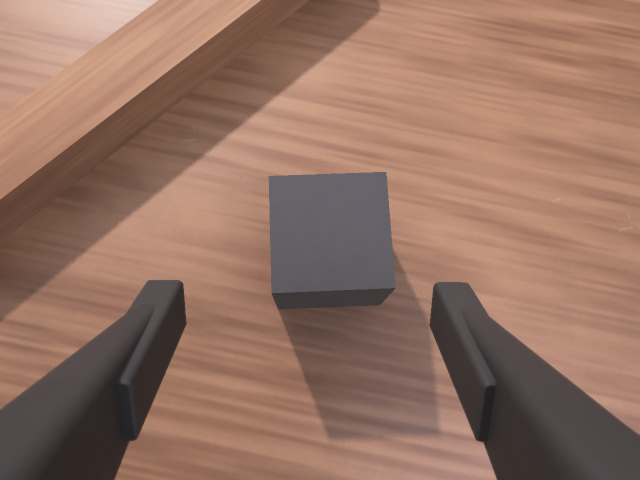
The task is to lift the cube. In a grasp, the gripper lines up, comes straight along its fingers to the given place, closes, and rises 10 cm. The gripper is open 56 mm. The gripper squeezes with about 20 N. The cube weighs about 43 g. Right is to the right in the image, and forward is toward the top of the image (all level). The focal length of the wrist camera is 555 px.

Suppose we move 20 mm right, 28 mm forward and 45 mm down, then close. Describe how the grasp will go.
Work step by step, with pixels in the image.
Open fingertips: (283, 235) and (458, 237)
Their height above the table: 26 mm
Way in: a finger hits the cube at (270, 272).
Answer: A finger hits the cube on the way in.
